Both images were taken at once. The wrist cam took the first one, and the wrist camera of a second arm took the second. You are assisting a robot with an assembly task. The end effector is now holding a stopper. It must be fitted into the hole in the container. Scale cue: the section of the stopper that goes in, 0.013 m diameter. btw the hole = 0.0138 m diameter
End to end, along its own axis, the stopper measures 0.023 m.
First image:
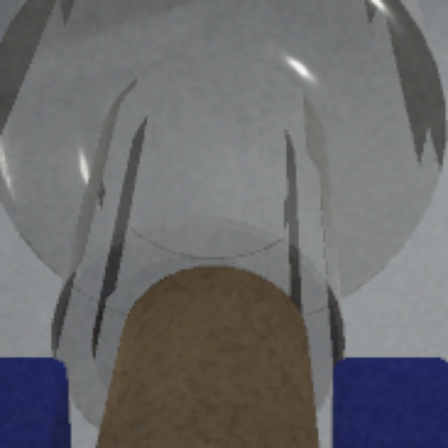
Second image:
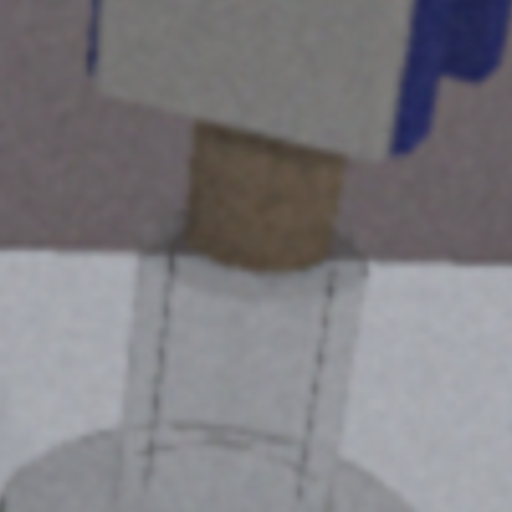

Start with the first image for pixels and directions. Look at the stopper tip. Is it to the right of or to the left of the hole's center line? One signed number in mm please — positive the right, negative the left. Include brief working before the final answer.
Leading end at [214, 346], hole at [197, 348]
Gap along the axis ≈ 0.2 mm
Pushed straight in, it lands at [215, 345]
Its miss has a component of 17.1 px to the right
Scale that way ≈ 15.34 px/mm
Offset = 17.1 / 15.34 = 1.1 mm
=> 1.1
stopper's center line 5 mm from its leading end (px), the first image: [211, 400]
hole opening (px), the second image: [254, 249]
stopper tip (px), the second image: [257, 242]
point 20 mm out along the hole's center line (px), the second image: [285, 18]
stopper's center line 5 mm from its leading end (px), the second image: [264, 187]
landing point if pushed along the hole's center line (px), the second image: [257, 244]
